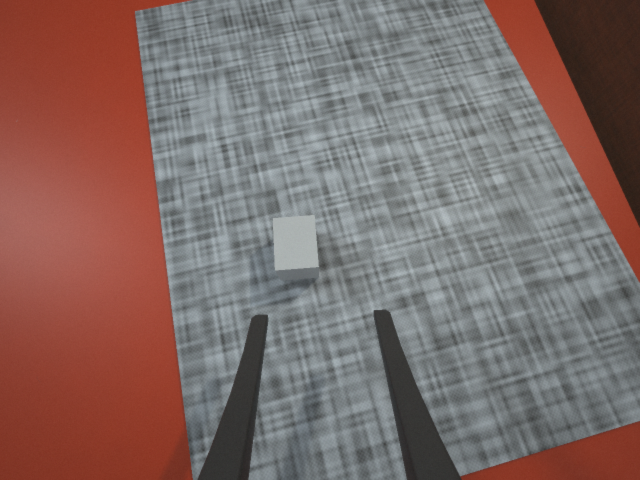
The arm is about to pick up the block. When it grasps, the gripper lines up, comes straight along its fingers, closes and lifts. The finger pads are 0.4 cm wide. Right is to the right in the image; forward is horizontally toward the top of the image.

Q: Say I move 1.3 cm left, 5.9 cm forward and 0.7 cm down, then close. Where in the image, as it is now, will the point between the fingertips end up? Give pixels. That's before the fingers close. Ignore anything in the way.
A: (293, 193)

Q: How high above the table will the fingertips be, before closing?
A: 3.8 cm

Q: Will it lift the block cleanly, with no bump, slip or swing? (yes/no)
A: no
